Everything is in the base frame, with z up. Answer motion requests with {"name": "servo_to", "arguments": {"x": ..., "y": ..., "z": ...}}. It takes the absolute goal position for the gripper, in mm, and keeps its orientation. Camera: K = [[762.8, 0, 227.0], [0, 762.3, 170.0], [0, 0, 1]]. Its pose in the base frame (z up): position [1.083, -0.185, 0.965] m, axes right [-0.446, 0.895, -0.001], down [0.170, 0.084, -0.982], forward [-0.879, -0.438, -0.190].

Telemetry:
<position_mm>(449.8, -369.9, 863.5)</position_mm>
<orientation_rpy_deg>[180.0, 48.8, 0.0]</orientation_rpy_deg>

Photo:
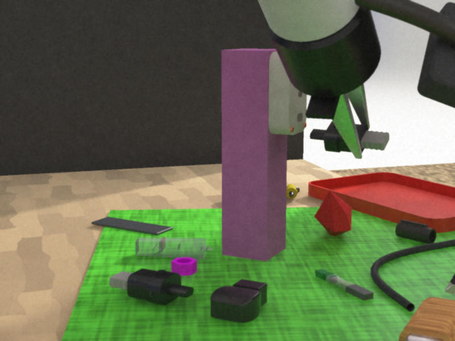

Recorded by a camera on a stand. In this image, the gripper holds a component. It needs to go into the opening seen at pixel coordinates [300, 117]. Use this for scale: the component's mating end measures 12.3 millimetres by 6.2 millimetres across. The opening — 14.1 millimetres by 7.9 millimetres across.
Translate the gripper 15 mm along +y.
{"name": "servo_to", "arguments": {"x": 449.8, "y": -354.9, "z": 863.5}}
